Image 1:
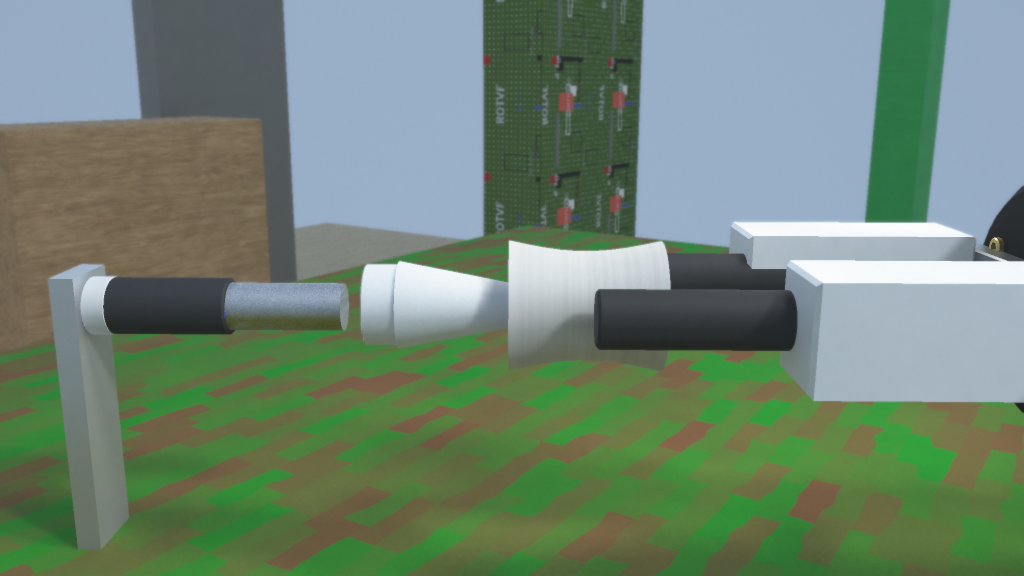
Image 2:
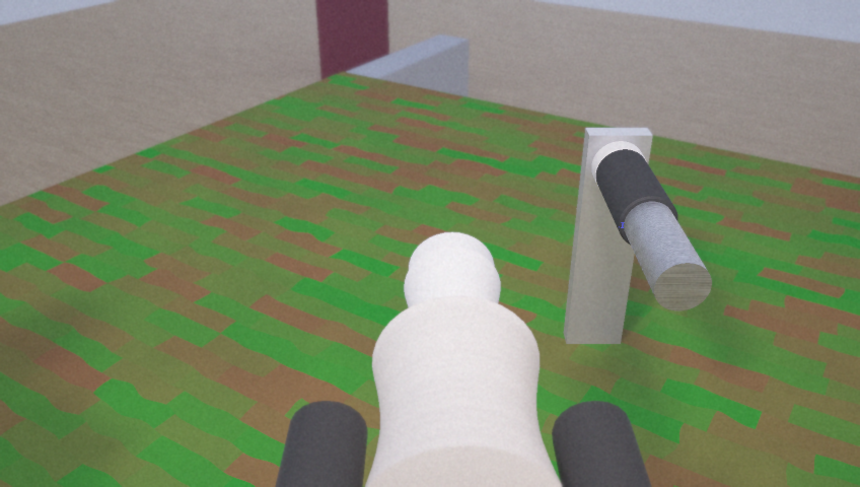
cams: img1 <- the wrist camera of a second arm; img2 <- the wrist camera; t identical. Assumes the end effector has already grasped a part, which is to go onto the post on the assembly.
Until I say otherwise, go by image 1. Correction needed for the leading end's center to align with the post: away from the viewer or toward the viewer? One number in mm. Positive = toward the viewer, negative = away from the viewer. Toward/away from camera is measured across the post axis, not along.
-62.9

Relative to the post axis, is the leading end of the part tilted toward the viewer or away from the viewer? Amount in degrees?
0.0°
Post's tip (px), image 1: (344, 306)
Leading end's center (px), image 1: (366, 304)
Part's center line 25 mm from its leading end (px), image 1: (468, 305)
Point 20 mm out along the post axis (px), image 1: (408, 307)
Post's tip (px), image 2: (682, 287)
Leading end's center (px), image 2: (451, 269)
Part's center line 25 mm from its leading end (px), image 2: (454, 334)
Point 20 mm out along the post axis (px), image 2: (707, 333)
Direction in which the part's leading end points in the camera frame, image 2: [0.00, -0.49, 0.87]
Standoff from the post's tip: 17.4 mm
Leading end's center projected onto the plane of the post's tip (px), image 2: (449, 233)
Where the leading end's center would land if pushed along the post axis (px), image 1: (295, 304)

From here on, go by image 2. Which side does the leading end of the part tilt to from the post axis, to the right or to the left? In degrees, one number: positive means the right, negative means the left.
0.0

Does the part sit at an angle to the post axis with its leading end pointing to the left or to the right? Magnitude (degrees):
0.0°
